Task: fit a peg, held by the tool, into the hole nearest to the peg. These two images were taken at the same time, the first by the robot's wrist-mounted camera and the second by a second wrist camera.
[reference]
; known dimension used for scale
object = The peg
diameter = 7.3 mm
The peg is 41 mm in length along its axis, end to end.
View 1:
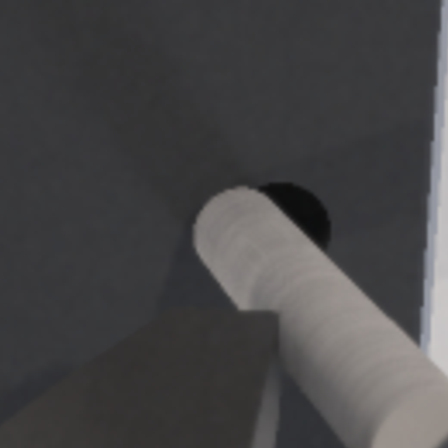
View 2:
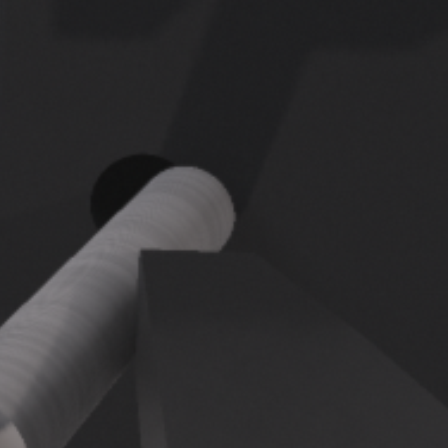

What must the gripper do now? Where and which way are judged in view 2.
Swing the peg's tail end 20° right and 4° away from the camera, pivoting on its tip. Move the peg 3.3 mm left and 0.8 mm towards the camera. Then slide it straight in.
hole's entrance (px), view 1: (281, 229)
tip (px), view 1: (238, 232)
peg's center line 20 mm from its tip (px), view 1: (315, 320)
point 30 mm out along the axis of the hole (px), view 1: (250, 377)
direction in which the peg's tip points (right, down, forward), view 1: [-0.40, -0.24, 0.88]
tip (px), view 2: (187, 212)
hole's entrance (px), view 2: (142, 203)
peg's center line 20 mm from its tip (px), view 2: (99, 310)
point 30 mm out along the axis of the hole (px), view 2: (164, 375)
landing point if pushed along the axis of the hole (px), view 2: (186, 206)
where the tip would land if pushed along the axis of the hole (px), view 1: (240, 226)

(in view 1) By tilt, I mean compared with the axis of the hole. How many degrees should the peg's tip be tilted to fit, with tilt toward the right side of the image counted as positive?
20°

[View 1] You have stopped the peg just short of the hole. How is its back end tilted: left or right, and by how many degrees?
Right, 20°

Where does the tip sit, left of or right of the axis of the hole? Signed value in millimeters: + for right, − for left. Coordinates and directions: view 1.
-3.3

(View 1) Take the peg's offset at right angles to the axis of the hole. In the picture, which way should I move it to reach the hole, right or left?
right
